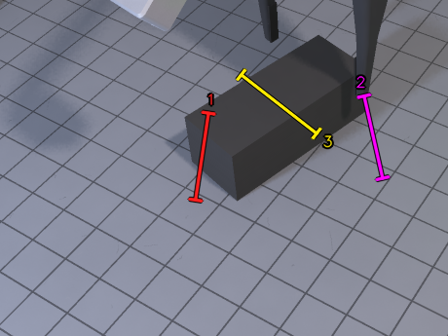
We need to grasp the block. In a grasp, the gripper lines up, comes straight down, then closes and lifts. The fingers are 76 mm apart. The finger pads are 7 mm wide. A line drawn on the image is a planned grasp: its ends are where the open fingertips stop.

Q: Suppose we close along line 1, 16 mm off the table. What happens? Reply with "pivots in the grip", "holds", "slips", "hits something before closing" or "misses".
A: slips
